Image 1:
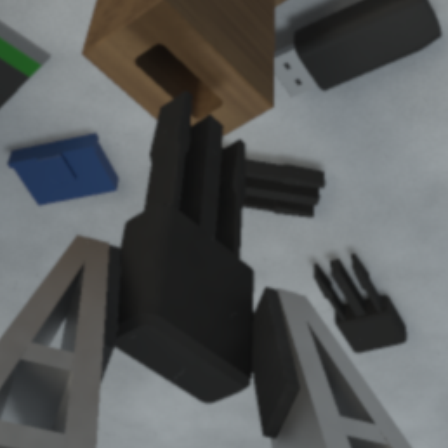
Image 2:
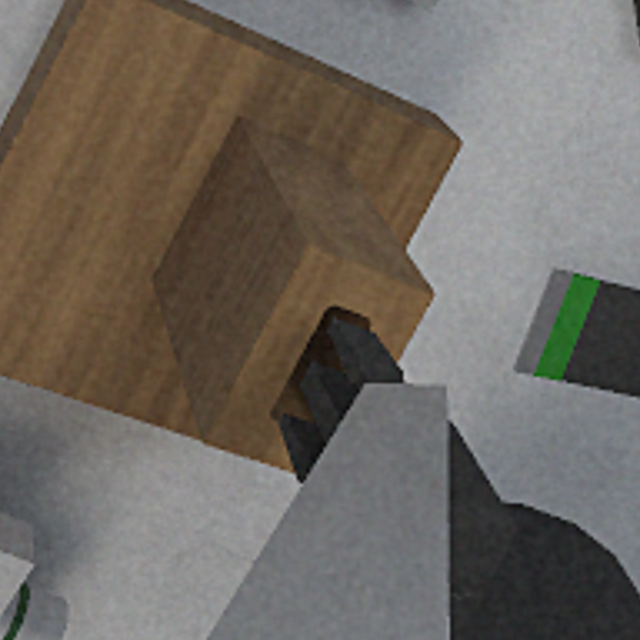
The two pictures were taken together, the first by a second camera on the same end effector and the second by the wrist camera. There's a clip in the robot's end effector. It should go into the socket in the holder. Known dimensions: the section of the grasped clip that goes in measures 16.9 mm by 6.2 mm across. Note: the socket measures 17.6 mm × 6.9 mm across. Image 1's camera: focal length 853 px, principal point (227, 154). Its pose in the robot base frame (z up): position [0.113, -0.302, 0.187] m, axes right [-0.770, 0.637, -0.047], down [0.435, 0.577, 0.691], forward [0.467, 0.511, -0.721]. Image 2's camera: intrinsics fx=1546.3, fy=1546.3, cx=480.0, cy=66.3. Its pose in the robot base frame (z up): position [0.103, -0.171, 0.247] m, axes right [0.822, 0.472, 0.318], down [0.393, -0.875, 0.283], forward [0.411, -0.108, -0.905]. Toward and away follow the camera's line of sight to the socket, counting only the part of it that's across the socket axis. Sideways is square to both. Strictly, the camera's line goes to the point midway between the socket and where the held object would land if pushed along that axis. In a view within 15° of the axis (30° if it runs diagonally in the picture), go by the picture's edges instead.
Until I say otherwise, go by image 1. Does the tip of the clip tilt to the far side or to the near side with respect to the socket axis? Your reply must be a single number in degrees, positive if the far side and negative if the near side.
0
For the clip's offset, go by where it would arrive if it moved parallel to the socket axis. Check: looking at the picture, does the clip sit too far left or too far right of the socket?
Too far right
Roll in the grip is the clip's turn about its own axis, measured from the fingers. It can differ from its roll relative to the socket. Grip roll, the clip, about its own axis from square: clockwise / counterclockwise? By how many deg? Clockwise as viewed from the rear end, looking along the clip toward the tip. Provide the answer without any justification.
29 deg clockwise
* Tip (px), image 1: (203, 126)
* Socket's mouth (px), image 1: (179, 82)
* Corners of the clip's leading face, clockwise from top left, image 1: (159, 108), (186, 90), (246, 144), (219, 160)
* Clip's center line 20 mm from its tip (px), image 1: (194, 214)
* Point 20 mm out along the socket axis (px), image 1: (168, 160)
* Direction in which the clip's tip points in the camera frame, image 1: [0.05, -0.69, 0.72]
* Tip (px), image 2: (327, 378)
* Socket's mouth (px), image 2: (320, 369)
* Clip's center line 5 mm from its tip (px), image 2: (336, 398)
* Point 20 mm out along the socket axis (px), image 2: (358, 446)
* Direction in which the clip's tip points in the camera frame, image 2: [-0.32, -0.28, 0.91]
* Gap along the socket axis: 11 mm
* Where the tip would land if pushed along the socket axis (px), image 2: (307, 338)
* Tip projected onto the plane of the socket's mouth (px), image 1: (207, 84)
